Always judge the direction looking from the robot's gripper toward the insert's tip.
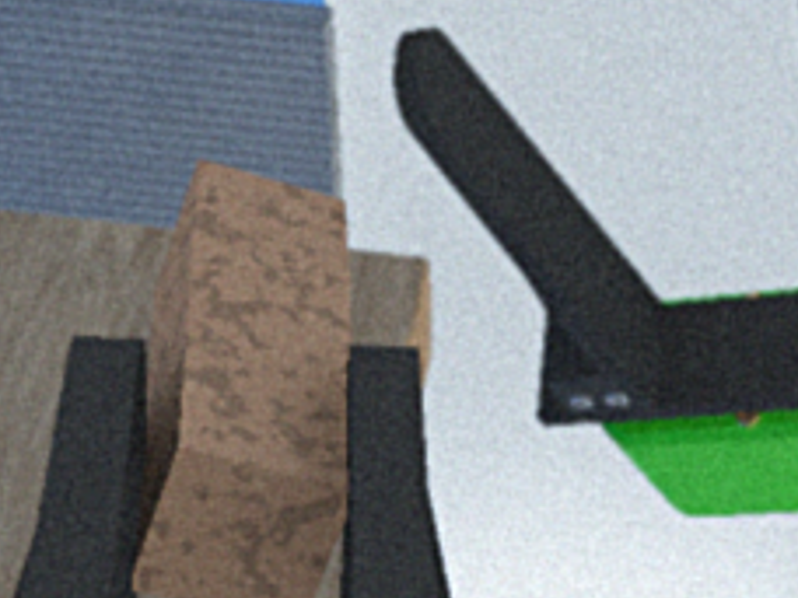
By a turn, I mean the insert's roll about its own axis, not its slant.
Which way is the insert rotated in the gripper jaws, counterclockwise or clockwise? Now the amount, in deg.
16.3° clockwise
